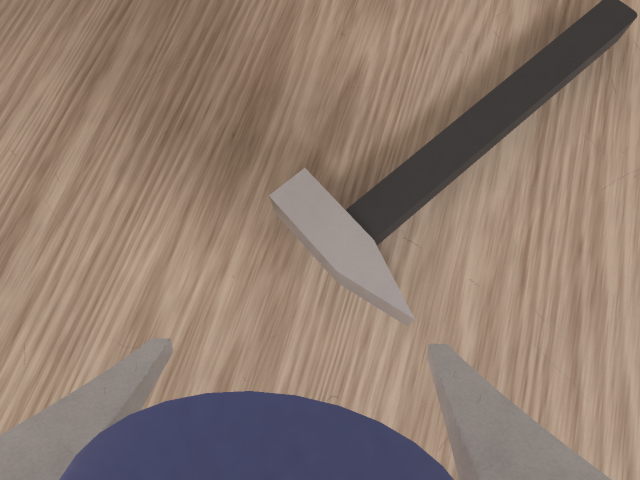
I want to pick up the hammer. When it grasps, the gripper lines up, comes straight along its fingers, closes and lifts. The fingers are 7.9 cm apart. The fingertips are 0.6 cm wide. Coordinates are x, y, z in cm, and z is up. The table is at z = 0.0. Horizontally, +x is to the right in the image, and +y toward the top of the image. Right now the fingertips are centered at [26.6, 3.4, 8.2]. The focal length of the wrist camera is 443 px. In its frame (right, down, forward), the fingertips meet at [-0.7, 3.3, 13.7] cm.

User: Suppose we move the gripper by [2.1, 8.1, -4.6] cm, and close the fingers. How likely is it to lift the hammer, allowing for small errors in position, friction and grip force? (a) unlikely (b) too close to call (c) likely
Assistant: a

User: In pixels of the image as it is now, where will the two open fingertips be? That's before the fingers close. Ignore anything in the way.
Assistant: [269, 177] and [440, 178]
